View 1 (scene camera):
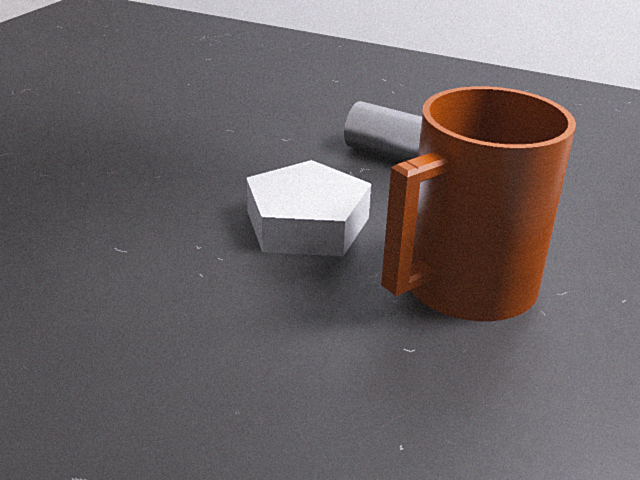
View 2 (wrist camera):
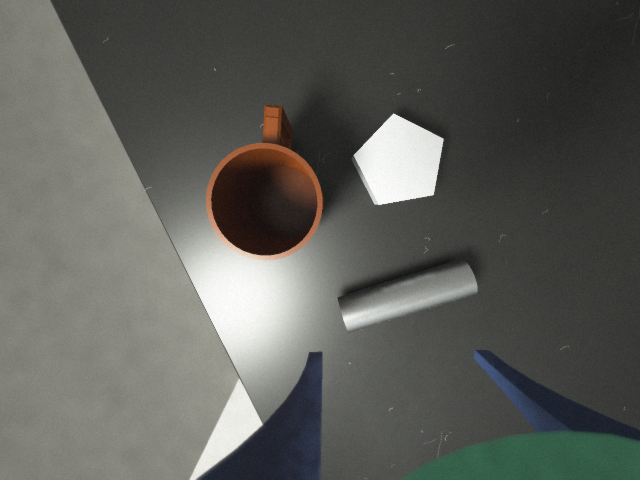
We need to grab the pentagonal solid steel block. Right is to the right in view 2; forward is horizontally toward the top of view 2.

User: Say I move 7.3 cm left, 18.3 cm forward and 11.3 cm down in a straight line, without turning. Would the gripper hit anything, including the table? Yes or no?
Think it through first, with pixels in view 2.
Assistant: Path of the gripper's tip: (397, 354) to (263, 29)
Height above the table: 19.1 cm to 7.8 cm
Nothing is in the way.
Answer: No
